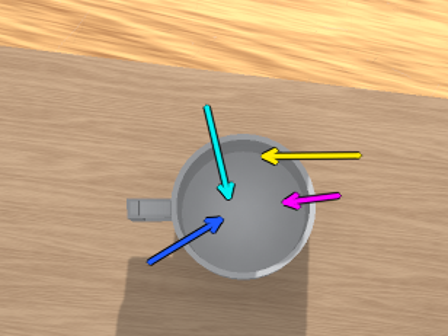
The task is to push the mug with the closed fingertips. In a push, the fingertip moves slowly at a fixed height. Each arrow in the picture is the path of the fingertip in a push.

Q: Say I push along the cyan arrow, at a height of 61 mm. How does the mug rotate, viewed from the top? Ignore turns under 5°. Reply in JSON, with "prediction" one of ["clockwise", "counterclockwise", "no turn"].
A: {"prediction": "no turn"}
